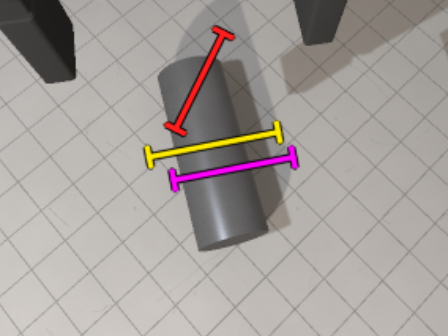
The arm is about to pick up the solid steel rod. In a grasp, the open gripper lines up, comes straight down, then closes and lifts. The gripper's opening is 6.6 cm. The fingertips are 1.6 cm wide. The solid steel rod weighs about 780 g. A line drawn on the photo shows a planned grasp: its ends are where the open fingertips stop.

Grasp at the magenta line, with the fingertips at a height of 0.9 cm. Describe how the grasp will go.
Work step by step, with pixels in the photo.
Open fingertips: [173, 180] and [293, 157]
Way in: clear.
The fingers overlap it by 2.8 cm from their tips.
Width at the pads: 3.7 cm
Once gripped, the pads press on it head-on.
Weight: about 780 g
Center of mass: [210, 151], 0.9 cm horizontally from the middle of where it's gripped
The pads can hold that.
Answer: It's held firmly, and lifts cleanly.
